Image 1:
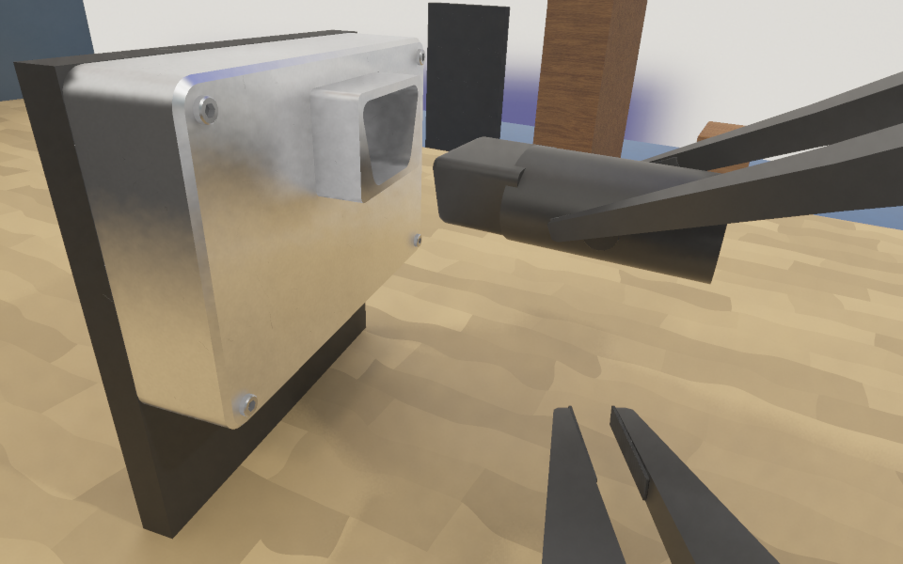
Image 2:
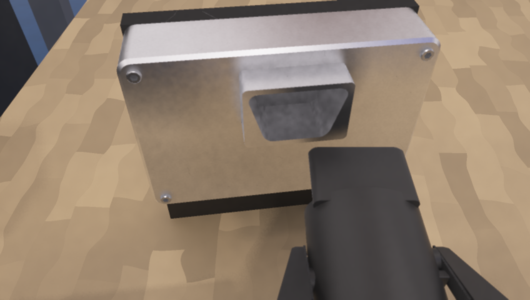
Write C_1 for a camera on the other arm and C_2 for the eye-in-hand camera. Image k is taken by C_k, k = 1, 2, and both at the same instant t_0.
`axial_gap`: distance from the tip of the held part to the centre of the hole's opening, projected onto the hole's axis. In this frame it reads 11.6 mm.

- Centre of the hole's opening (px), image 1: [393, 135]
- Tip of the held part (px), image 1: [457, 179]
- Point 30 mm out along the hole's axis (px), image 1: [511, 149]
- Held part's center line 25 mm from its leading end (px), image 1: [543, 195]
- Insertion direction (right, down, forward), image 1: [-0.95, -0.18, 0.27]
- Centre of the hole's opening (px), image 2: [297, 116]
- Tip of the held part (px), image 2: [351, 166]
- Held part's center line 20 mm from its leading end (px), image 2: [361, 212]
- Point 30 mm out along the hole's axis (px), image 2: [317, 182]
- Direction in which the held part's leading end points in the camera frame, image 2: [0.00, -0.70, 0.71]
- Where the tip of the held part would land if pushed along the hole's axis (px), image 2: [343, 143]
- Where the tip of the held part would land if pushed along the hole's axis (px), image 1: [418, 174]

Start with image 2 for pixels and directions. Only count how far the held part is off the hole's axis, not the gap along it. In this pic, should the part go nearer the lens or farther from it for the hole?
Nearer

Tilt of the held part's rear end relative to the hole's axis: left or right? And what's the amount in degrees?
7 degrees left

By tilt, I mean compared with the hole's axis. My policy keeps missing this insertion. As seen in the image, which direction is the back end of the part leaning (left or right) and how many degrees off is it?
Left, 7 degrees

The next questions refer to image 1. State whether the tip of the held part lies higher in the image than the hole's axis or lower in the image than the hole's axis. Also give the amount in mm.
9.2 mm lower

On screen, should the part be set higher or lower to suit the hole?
higher
